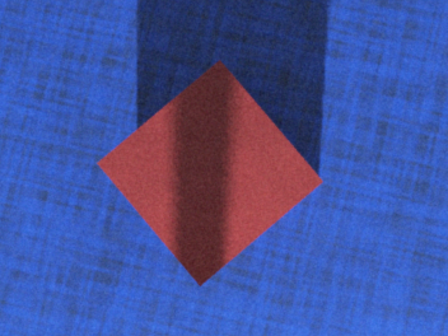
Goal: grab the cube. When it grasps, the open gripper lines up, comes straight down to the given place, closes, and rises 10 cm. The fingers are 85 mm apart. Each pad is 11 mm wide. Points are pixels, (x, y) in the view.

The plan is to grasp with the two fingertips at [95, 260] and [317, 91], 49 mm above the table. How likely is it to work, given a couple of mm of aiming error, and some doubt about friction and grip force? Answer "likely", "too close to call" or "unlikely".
too close to call
